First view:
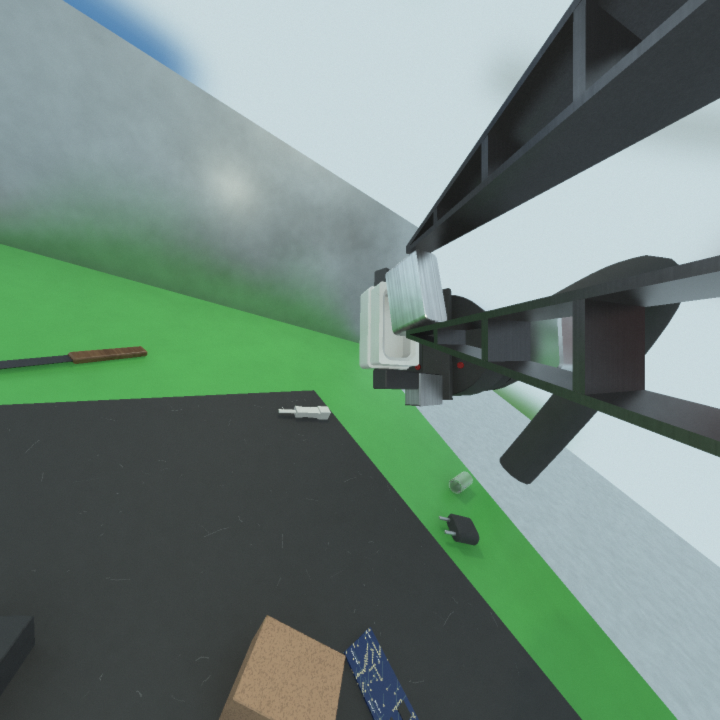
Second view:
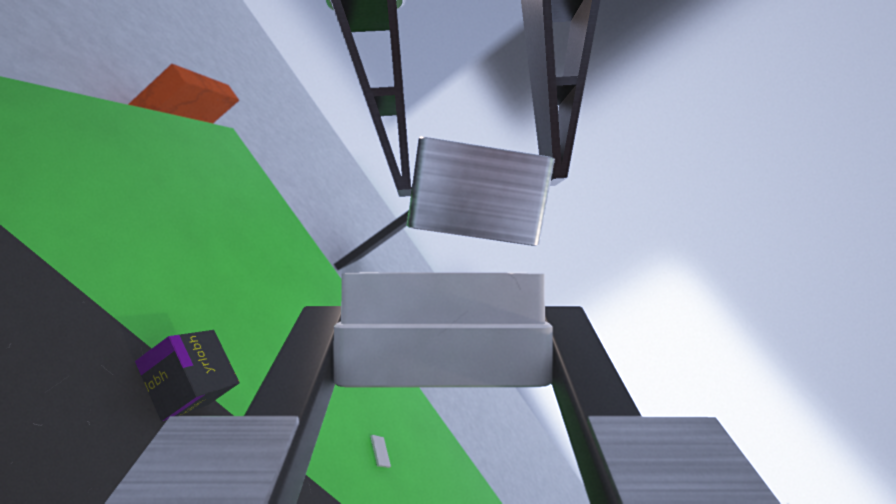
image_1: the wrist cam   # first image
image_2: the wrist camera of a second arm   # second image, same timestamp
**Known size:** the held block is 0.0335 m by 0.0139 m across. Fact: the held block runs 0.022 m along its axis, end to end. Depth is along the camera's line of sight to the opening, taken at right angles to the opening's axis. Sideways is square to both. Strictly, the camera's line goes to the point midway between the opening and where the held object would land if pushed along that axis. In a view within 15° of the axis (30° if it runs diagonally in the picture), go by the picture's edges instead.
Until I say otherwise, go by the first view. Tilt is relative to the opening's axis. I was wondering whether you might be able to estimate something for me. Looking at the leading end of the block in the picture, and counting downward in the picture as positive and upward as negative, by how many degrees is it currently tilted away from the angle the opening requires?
+2°

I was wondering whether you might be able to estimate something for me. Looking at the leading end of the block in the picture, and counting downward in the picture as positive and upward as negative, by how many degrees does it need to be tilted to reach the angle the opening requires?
-2°
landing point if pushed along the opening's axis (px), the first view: [389, 309]
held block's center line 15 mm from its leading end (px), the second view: [480, 176]

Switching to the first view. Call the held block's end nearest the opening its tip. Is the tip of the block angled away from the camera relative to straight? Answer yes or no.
no

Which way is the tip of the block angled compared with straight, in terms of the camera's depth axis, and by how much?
Toward the camera, 13°
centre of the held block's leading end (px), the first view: [399, 304]
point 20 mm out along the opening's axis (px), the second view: [443, 191]
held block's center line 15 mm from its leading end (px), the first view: [420, 291]
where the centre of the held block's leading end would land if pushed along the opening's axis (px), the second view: [471, 272]
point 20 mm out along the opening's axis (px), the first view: [421, 315]
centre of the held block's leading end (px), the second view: [471, 234]
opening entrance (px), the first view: [399, 324]
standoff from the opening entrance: 10 mm

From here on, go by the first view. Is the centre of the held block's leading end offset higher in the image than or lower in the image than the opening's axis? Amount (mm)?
9 mm higher

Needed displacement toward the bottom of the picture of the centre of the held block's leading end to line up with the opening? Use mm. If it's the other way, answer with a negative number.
9

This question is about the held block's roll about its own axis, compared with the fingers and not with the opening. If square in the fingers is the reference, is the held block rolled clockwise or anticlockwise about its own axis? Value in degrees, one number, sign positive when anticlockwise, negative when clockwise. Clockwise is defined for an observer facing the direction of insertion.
-2

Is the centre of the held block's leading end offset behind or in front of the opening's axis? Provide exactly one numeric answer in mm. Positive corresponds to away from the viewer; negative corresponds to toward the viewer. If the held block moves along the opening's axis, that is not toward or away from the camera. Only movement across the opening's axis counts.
-2

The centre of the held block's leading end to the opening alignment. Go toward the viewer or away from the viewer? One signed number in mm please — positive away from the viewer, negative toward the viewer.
2
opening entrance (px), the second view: [443, 273]

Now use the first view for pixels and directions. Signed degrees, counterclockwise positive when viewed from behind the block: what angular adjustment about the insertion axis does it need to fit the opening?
-3

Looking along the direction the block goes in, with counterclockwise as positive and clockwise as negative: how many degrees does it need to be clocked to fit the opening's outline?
-3°

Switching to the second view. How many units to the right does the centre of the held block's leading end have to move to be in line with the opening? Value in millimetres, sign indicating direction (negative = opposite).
-7

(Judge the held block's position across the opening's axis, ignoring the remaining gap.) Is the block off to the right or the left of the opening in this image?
The right

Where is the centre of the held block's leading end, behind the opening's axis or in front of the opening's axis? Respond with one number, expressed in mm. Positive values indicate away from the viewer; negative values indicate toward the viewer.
7

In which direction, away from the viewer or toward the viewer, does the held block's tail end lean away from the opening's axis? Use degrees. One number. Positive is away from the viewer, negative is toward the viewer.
-10
